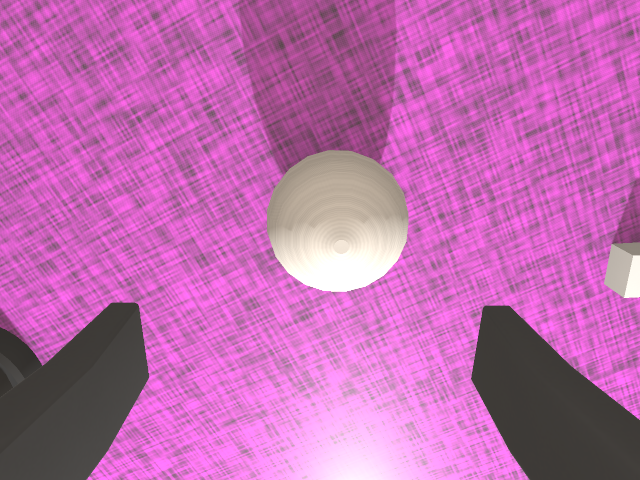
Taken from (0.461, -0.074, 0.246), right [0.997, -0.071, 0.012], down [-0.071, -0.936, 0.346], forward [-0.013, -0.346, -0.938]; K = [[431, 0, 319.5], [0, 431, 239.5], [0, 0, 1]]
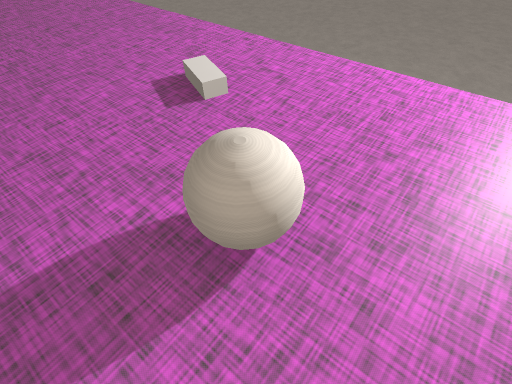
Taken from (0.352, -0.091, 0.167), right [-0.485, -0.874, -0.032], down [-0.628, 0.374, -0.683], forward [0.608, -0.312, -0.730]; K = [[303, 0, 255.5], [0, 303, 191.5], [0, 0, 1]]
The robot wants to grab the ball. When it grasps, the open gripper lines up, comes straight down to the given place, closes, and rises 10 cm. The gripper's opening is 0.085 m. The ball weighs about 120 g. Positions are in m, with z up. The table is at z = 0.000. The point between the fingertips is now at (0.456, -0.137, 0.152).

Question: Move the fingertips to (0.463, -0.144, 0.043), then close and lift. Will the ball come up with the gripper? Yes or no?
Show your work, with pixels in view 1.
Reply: Open fingertips: (242, 229) and (413, 231)
Their height above the table: 0.043 m
Way in: clear.
The fingers overlap it by 0.028 m from their tips.
Width at the pads: 0.069 m
Once gripped, the pads press on it about 10° from head-on.
Weight: about 120 g
Center of mass: (337, 221), 0.002 m horizontally from the middle of where it's gripped
The pads can hold that.
Answer: Yes
